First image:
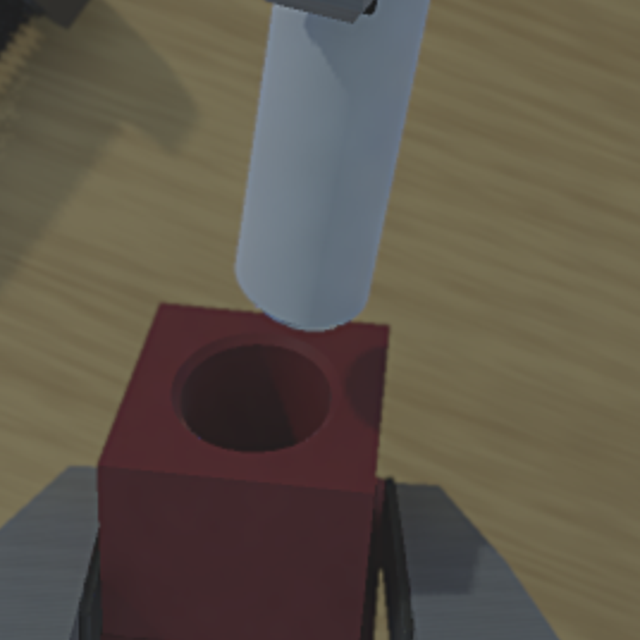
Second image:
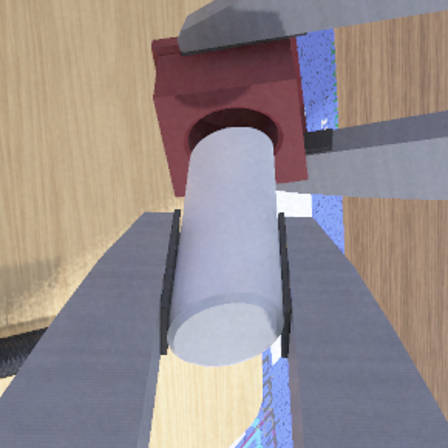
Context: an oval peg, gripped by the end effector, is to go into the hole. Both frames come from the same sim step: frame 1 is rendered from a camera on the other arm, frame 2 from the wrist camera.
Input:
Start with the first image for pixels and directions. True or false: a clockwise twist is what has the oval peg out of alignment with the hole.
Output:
False
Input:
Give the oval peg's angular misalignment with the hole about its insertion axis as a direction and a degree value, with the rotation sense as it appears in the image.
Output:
anticlockwise 12.1 deg
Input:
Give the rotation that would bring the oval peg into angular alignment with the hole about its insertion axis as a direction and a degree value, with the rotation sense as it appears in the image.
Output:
clockwise 12.1 deg
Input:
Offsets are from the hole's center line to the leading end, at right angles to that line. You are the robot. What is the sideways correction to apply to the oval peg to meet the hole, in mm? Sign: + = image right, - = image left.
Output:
-3.7 mm
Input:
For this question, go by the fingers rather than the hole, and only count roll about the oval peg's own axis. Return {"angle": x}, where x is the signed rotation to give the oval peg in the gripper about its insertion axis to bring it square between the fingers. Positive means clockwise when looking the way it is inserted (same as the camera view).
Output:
{"angle": 22.5}
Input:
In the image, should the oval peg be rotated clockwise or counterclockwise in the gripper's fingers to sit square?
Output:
clockwise
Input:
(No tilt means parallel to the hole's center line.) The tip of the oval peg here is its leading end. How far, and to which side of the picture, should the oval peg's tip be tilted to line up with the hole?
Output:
5.9° to the right
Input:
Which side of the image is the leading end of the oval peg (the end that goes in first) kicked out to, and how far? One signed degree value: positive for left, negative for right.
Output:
5.9°
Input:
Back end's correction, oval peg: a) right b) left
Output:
b
